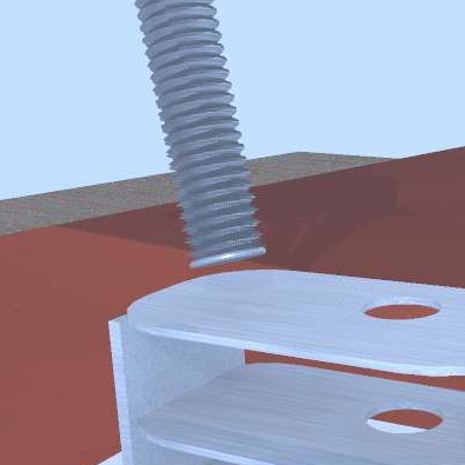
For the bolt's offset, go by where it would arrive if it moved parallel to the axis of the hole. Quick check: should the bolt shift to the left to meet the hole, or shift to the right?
It should shift to the right.
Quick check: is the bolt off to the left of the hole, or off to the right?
It's off to the left.
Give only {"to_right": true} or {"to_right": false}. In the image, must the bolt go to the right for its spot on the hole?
{"to_right": true}
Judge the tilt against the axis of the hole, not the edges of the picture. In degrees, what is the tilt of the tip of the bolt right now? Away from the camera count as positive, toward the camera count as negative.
-15°
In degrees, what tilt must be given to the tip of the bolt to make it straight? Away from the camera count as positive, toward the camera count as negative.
+15°
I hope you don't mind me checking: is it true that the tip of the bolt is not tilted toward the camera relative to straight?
No
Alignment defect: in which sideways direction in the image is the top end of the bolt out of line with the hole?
Left
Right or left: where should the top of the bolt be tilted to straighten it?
right
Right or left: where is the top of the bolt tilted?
left
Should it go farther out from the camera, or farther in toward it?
Farther in toward the camera, 3.4 mm.
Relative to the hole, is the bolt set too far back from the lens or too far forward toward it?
Too far back from the lens, 3.4 mm.
